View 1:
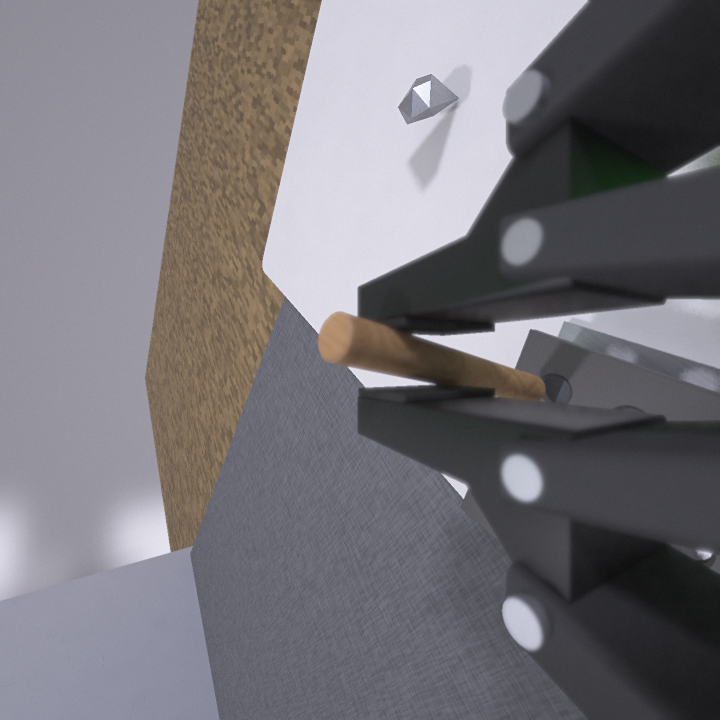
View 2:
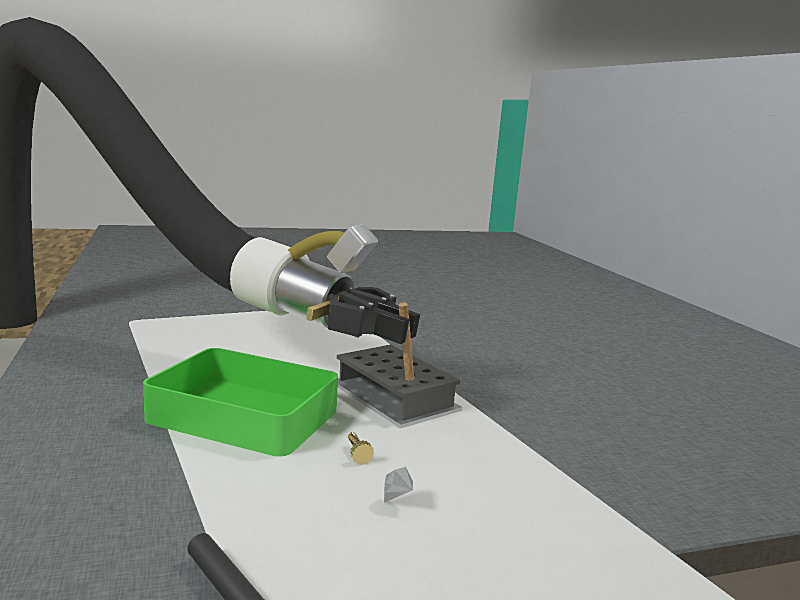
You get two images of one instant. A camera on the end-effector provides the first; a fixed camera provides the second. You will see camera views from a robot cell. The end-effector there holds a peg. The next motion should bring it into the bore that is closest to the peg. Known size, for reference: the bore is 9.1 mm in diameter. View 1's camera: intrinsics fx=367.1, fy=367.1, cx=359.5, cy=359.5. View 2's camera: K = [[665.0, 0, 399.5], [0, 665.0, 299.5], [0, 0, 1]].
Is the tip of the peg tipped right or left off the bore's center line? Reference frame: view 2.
right

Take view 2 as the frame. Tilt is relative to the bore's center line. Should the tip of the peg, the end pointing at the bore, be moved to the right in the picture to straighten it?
No

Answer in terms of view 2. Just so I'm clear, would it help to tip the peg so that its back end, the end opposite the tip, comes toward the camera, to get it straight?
No

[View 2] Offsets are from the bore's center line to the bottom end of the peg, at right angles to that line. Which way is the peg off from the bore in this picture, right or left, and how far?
Right, 2.2 mm

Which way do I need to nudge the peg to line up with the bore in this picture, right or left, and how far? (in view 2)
Left, 2.2 mm

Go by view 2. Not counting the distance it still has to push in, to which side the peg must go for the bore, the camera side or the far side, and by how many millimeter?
To the far side, 2.0 mm.

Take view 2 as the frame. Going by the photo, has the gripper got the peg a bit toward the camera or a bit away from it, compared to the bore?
A bit toward the camera, 2.0 mm.
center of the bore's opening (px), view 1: (553,391)
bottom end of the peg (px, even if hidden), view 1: (531,389)
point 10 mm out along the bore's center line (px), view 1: (537,392)
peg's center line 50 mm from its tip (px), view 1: (433,363)
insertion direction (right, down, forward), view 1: [0.79, 0.00, 0.61]
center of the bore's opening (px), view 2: (407,385)
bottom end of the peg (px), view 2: (409,378)
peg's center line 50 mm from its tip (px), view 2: (405,331)
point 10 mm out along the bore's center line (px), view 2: (407,375)
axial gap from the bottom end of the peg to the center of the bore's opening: 0.0078 m
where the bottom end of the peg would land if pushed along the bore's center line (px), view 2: (409,386)
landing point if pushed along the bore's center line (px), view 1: (543,388)

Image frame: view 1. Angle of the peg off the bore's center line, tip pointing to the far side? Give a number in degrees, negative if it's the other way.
+7

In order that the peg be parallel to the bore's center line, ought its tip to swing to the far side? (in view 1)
no
